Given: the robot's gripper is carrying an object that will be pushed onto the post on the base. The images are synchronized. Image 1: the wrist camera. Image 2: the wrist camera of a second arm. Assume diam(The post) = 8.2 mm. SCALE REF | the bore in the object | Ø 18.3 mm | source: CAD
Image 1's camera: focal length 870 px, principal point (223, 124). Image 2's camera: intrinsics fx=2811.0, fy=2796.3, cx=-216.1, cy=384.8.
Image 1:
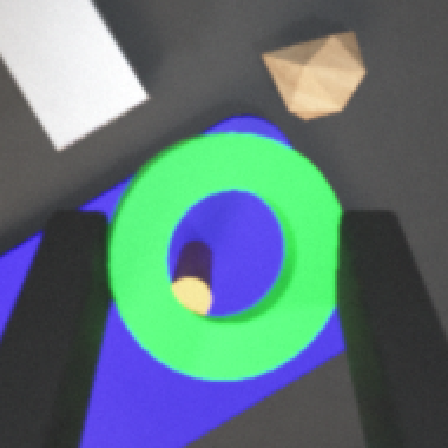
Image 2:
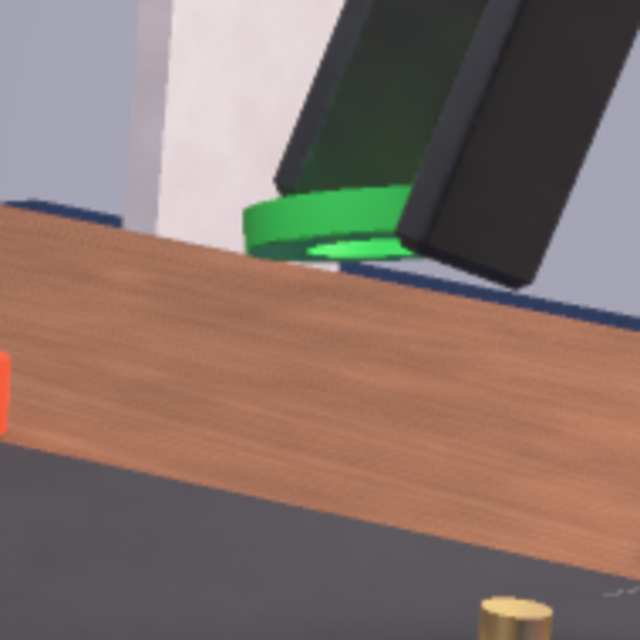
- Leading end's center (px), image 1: (222, 250)
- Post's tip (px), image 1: (189, 299)
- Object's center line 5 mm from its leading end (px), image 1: (233, 256)
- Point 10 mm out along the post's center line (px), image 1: (187, 313)
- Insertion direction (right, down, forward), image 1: [0.00, -0.05, 1.00]
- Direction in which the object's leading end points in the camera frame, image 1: [-0.28, -0.03, 0.96]
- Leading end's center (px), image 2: (388, 247)
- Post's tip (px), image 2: (516, 608)
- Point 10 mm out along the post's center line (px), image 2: (525, 526)
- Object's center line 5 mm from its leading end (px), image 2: (386, 205)
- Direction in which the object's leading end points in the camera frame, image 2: [0.03, 1.00, -0.06]
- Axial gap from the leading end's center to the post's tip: 42.1 mm
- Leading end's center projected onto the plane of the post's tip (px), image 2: (356, 593)
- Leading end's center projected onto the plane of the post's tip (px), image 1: (222, 207)
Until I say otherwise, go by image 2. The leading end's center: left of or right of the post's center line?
Left
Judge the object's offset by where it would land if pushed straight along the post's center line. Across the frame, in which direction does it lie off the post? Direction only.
left
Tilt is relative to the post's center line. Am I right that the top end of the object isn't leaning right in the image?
Yes
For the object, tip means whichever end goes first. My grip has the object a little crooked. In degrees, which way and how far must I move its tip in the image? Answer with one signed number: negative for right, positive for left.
7.8°
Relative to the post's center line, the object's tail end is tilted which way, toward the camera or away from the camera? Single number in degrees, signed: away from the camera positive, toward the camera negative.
+14.2
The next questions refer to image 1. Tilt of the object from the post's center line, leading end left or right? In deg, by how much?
Left, 16.1°
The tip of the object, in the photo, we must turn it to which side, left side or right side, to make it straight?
right
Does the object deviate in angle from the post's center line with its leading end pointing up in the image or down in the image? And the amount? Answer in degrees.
Down, 1.3°
